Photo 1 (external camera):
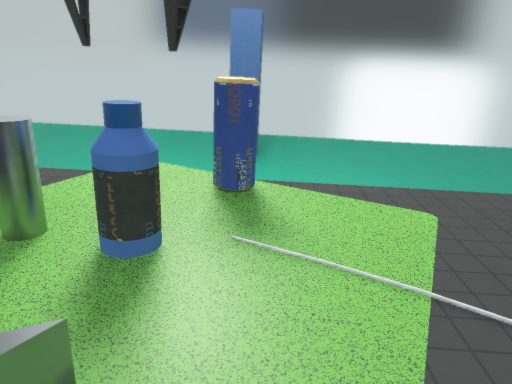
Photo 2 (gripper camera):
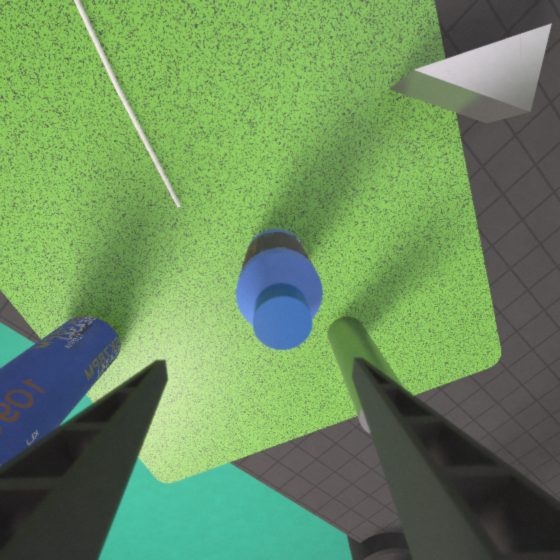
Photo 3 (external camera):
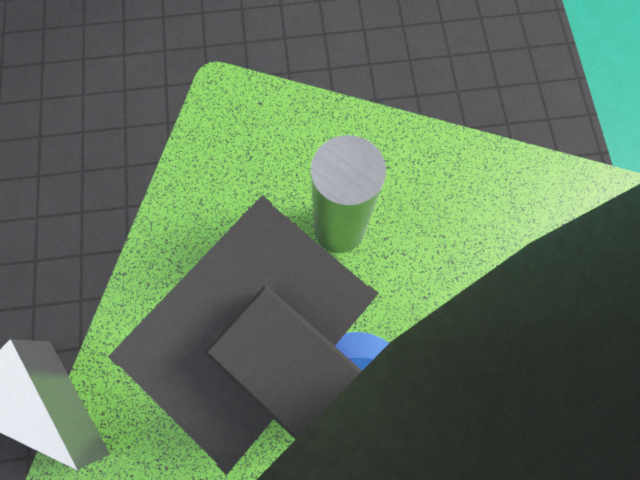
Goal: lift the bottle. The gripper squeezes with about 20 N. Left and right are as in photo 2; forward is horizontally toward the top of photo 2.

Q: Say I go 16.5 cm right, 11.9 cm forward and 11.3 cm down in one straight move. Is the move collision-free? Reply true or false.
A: true
